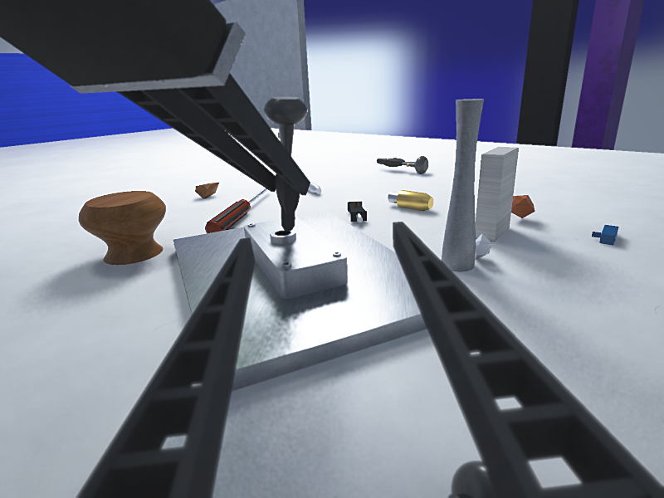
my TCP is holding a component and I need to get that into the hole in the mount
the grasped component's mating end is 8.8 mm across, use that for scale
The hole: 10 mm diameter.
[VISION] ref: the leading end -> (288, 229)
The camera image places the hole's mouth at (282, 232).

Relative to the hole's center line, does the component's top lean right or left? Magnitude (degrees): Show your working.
Leading end at (288, 229)
50 mm back along its center line: (286, 151)
If it were straight, that would be at (281, 150)
The difference has a component of 5.4 px right
At about 1.69 px/mm, that's 5.4 / 1.69 = 3.2 mm
Its top leans asin(3.2 / 50) = 4° that way, so its leading end points left
Final answer: right, 4°
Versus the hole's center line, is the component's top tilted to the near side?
yes
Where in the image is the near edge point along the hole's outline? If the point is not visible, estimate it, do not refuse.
(283, 235)
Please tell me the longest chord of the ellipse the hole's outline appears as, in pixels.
15 px
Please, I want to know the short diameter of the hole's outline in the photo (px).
5 px
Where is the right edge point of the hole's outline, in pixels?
(290, 232)
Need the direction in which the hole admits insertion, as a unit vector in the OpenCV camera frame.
[0.05, 0.93, 0.37]
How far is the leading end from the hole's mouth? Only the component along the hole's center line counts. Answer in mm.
3.2 mm
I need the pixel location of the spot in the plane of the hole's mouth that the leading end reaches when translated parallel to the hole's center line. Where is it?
(288, 233)
